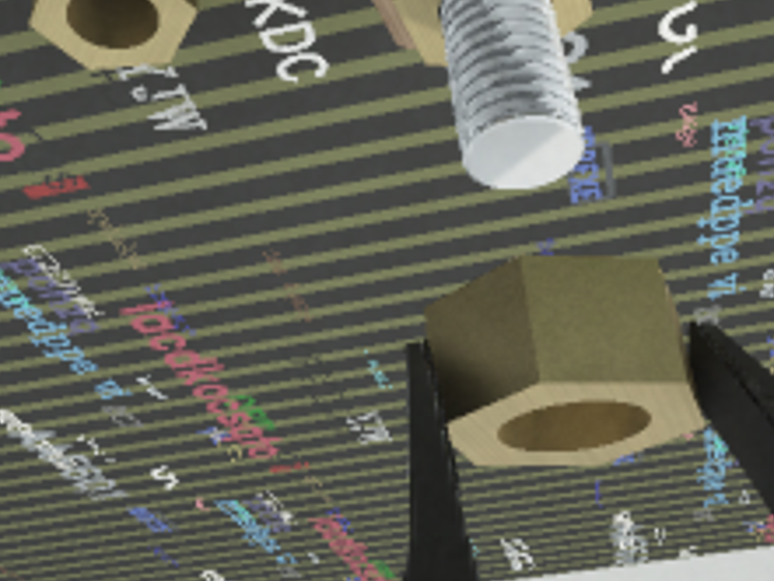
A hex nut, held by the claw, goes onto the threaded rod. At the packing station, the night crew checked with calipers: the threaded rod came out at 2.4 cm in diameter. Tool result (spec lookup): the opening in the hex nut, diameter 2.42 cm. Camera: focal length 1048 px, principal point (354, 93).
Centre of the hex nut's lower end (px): (552, 307)
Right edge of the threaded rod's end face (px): (581, 145)
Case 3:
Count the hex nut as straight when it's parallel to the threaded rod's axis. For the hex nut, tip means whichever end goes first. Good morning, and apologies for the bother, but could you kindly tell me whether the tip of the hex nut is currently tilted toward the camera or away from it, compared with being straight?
Toward
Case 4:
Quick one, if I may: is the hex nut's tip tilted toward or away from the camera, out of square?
Toward
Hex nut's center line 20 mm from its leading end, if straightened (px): (575, 422)
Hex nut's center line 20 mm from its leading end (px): (573, 425)
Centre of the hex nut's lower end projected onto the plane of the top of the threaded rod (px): (521, 154)
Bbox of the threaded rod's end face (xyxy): [467, 120, 581, 189]
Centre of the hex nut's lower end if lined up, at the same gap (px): (555, 309)
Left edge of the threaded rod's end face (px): (468, 167)
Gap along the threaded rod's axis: 32 mm
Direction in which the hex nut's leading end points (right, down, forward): [-0.05, -0.81, 0.59]
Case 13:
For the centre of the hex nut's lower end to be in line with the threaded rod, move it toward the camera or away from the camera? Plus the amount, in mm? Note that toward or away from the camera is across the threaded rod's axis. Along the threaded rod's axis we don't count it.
Away, 1 mm
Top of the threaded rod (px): (524, 156)
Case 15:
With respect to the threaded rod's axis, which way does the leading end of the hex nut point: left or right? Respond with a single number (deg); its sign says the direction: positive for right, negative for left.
1
